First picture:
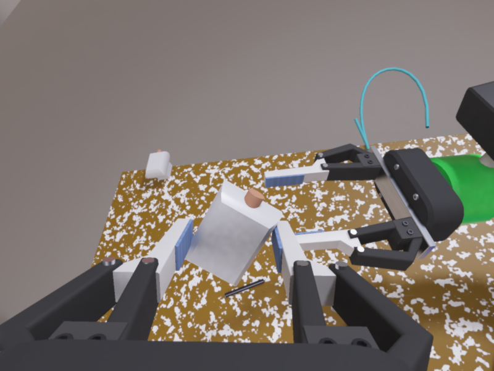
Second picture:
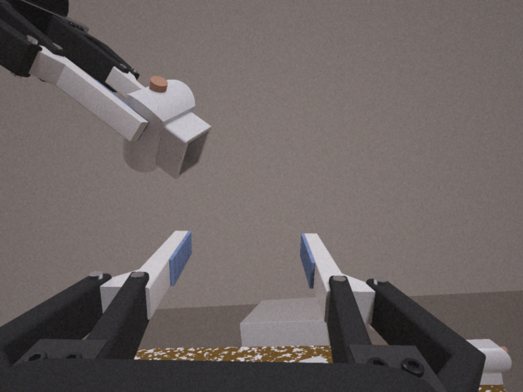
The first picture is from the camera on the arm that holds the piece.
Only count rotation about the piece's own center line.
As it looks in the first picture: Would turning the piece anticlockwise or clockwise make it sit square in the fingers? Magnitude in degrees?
28° anticlockwise
